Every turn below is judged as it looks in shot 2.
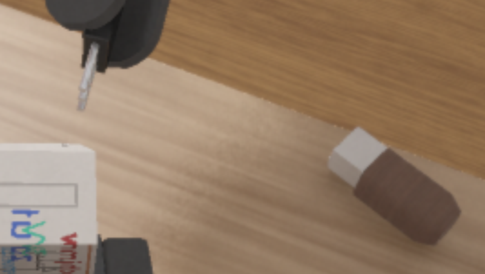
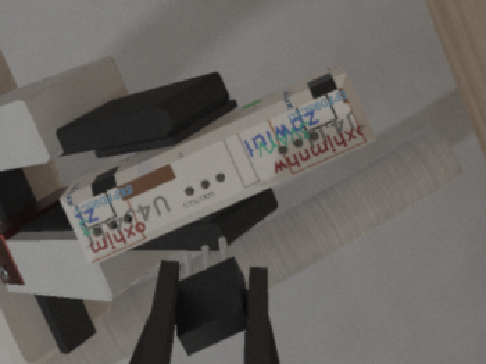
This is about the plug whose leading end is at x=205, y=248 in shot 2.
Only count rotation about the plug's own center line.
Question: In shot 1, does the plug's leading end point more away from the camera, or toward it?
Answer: toward
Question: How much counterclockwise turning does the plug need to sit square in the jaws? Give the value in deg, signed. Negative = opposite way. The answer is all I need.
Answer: -28.3
